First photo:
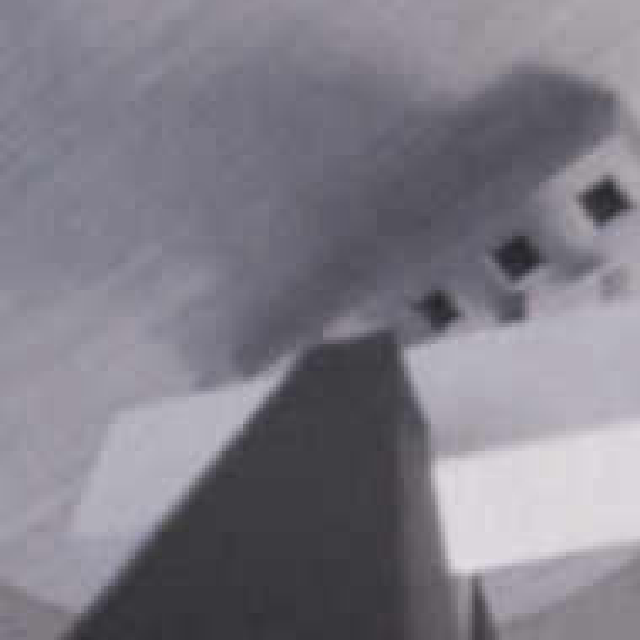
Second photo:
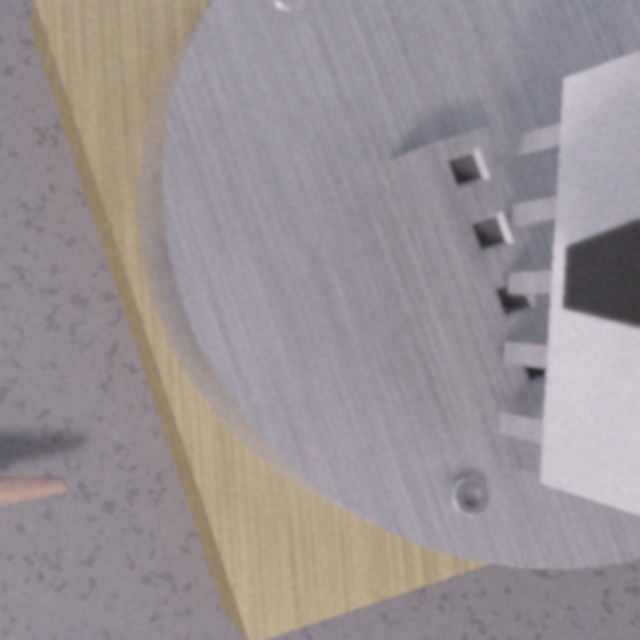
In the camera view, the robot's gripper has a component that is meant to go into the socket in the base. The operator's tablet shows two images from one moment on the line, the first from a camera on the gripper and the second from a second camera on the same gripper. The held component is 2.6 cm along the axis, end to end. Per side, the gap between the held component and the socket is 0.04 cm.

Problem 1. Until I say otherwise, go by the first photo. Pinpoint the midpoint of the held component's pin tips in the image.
(416, 328)
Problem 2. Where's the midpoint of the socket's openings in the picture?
(434, 315)
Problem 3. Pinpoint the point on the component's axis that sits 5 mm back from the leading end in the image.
(412, 361)
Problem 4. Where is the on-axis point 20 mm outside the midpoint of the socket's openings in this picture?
(411, 466)
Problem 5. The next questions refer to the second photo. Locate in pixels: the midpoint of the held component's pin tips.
(518, 284)
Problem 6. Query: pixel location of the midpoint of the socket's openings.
(516, 297)
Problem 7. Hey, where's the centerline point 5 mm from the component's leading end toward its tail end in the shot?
(550, 283)
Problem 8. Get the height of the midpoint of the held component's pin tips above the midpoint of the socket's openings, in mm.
0.9 mm
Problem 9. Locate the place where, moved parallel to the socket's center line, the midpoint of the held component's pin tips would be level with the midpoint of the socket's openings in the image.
(513, 284)
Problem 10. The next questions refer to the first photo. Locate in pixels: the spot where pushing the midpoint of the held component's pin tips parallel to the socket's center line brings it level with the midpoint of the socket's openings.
(417, 323)
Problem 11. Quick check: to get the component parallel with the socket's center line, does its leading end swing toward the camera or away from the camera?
toward
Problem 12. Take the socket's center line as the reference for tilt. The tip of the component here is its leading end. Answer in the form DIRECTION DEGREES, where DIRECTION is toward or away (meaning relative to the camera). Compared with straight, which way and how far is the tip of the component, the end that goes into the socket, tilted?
away 2
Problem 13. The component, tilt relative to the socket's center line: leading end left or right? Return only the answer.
left
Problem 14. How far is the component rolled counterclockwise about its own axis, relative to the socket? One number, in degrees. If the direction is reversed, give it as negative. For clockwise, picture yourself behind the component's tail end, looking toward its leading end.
-23
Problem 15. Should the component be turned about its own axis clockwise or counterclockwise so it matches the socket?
counterclockwise
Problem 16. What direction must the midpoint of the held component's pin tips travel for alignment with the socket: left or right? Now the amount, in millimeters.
right, 1.3 mm
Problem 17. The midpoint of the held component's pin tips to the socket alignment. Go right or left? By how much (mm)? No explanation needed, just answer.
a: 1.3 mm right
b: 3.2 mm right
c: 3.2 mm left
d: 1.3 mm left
a
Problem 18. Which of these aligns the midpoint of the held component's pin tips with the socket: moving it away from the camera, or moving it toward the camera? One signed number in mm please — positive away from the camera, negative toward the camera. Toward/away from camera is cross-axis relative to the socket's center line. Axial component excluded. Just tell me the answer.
-0.9
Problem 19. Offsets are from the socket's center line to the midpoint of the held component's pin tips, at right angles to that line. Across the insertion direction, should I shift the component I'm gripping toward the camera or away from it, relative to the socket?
I should shift it toward the camera.
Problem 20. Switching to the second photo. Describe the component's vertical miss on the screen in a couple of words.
Too far up
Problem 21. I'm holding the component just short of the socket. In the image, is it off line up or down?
up
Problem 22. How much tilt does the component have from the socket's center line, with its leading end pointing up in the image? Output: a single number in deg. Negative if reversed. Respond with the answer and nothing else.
2
